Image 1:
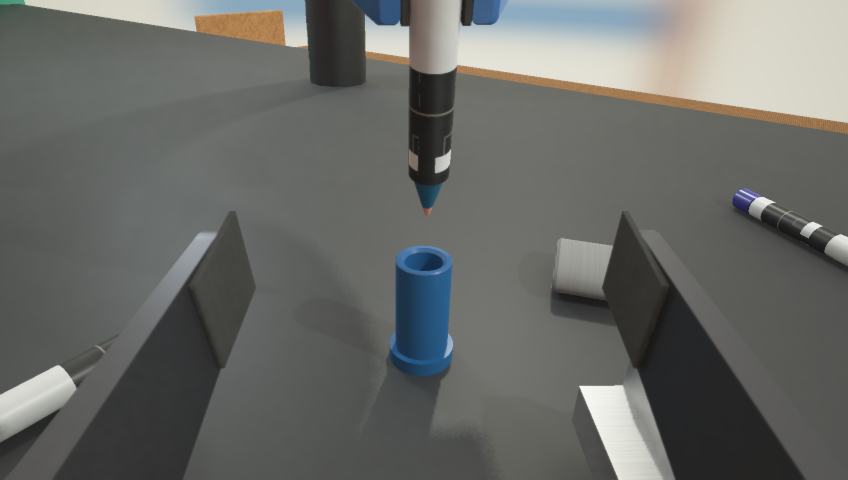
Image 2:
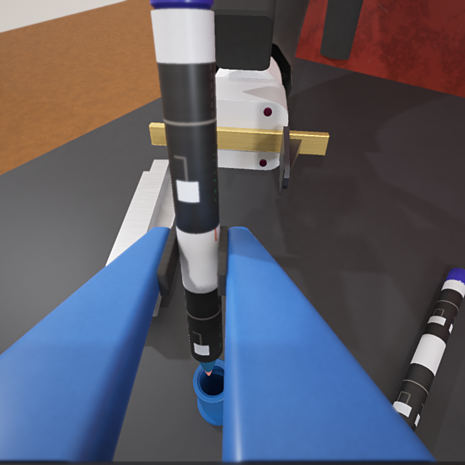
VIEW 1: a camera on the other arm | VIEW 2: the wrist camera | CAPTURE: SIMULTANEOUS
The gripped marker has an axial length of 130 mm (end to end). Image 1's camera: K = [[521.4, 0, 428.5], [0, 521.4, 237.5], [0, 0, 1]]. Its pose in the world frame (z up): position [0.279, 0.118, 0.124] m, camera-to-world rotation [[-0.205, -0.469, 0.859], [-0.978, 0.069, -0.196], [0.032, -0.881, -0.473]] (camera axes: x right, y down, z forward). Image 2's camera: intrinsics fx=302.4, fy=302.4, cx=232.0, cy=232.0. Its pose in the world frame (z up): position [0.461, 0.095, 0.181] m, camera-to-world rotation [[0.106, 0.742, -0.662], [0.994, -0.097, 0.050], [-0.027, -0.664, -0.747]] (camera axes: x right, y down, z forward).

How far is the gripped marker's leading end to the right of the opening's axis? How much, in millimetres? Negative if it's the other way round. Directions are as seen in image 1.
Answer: 0.5

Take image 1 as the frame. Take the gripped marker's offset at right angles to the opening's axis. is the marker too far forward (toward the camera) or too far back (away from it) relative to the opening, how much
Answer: too far back, 2.2 mm

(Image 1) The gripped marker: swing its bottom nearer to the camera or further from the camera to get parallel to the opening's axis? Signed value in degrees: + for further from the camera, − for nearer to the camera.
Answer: -15.9

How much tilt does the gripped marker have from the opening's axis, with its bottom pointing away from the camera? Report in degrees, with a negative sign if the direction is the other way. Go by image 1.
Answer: 15.9
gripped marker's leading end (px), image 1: x=427, y=214
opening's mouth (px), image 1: x=424, y=259
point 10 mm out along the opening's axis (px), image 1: x=424, y=231
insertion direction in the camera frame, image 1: [-0.03, 0.88, 0.47]
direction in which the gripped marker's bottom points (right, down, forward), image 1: [-0.03, 0.72, 0.70]
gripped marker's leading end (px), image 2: x=208, y=374
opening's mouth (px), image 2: x=213, y=379
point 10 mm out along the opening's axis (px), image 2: x=211, y=372
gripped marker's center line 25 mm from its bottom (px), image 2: x=205, y=332
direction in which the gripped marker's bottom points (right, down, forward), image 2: [0.00, 0.84, 0.54]
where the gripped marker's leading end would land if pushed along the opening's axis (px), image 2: x=211, y=384
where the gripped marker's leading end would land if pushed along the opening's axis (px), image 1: x=425, y=255

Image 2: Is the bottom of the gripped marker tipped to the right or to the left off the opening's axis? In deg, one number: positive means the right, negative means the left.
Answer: -6.3

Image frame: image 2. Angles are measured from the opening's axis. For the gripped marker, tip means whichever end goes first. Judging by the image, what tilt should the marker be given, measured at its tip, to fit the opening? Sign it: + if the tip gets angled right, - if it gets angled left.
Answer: 6.3°

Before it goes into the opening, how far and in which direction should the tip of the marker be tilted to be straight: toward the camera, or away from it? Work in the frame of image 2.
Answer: 14.6° away from the camera

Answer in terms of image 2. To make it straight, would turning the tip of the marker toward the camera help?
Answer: No
